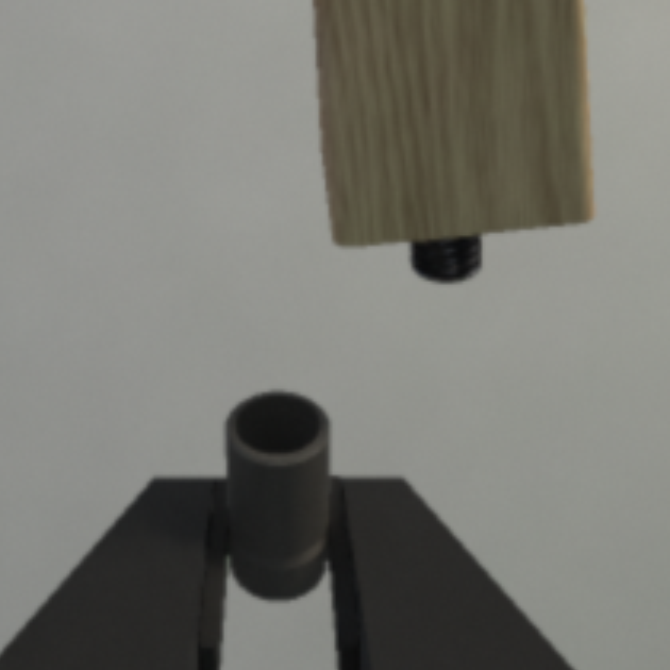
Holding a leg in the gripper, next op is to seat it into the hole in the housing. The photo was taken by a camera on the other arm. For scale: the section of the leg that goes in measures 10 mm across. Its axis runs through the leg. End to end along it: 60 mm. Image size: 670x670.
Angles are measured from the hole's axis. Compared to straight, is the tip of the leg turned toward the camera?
No
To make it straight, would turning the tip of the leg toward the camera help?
Yes
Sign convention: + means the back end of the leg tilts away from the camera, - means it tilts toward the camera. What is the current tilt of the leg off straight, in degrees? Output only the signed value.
-2
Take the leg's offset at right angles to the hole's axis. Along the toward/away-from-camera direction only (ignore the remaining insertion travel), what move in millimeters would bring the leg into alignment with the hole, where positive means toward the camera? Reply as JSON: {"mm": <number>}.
{"mm": 20.7}
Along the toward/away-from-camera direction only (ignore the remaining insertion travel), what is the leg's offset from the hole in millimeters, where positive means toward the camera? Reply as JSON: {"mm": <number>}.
{"mm": -20.7}
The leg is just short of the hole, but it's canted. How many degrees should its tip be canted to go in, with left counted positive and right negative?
+6°
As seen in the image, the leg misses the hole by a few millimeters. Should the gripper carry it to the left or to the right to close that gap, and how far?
To the left, 20.9 mm
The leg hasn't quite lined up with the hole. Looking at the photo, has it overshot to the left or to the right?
It has overshot to the right.
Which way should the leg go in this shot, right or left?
It should go left.
